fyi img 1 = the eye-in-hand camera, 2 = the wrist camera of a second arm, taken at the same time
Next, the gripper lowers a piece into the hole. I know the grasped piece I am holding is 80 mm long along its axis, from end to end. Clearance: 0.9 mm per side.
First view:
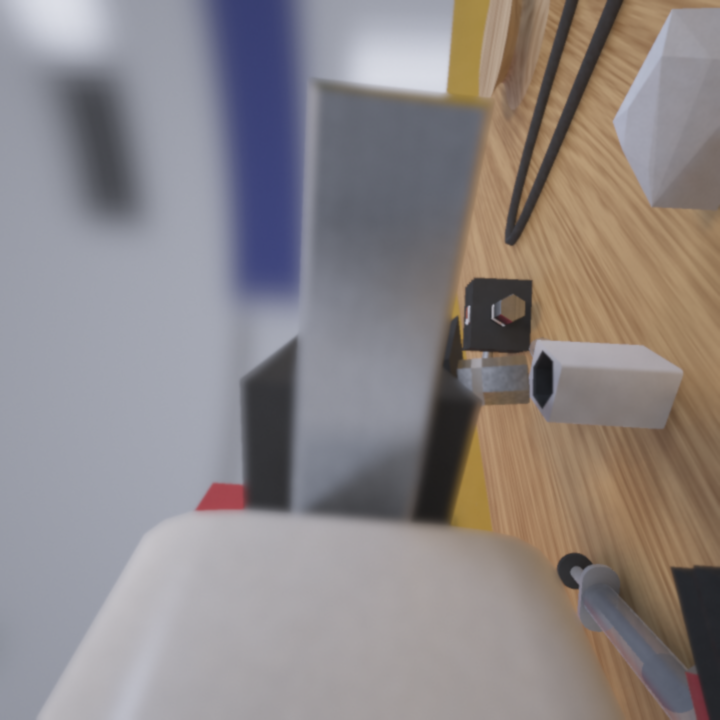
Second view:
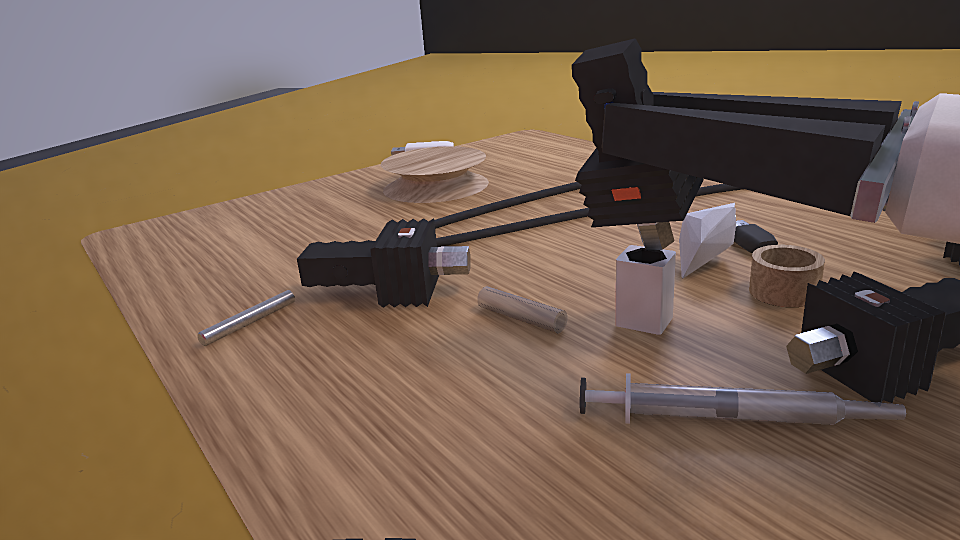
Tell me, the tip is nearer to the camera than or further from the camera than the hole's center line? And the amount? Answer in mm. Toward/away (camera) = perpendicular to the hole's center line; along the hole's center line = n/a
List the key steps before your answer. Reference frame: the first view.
The first view: tip at (528, 379), hole at (542, 379)
The second view: tip at (658, 242), hole at (646, 255)
Let g be the gap along the axis, d the offset away from the first view's camera, and s the offset downward in the first view
s ≈ 0.1 mm
In the first view it looks 3.6 mm out along the axis: 0.93 g + 0.36 d = 3.6
In the second view it looks 4.7 mm across the axis (right is positive): -0.99 d + 0.1 s = 4.7
Solving: g = 5.7 mm, d = -4.7 mm
=> nearer, 4.7 mm
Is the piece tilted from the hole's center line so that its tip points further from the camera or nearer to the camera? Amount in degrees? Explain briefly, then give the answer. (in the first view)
If it were straight, the piece would be seen about 71° from end-on
It's seen about 87° from end-on
Its tail end leans 87 - 71 = 16° further from the camera, so its tip points nearer to the camera
=> nearer, 16 deg
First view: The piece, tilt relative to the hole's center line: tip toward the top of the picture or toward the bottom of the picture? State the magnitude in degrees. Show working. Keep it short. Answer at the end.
Tip at (528, 379)
10 mm back along its center line: (490, 381)
If it were straight, that would be at (491, 377)
The difference has a component of 4.3 px toward the bottom of the picture
At about 3.59 px/mm, that's 4.3 / 3.59 = 1.2 mm
Its tail end leans asin(1.2 / 10) = 7° that way, so its tip points toward the top of the picture
=> up, 7 deg
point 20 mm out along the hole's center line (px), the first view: (471, 375)
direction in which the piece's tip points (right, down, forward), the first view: [0.94, -0.08, -0.32]
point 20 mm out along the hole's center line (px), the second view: (647, 208)
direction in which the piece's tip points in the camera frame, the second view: [0.36, 0.82, 0.45]
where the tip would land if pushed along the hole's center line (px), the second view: (658, 255)
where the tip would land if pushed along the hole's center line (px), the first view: (549, 380)
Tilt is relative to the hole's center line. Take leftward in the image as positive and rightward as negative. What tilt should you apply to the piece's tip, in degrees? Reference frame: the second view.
15°
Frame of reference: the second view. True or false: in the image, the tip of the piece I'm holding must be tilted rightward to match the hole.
False
